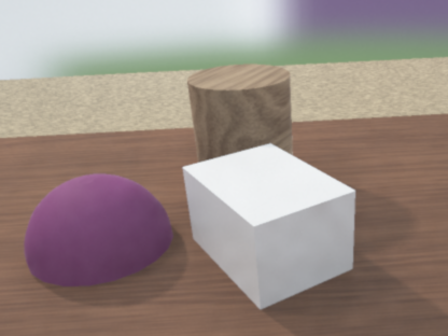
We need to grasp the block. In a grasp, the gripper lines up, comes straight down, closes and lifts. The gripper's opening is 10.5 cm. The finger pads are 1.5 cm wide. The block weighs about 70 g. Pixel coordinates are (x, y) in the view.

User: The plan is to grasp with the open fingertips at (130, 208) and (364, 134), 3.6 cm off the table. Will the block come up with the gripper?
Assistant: No
